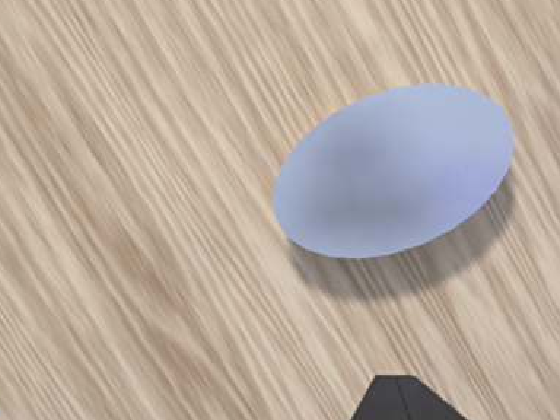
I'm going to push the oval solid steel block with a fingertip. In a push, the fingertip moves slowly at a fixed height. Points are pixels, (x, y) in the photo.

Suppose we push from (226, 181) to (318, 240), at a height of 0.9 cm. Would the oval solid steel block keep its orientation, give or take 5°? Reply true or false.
false
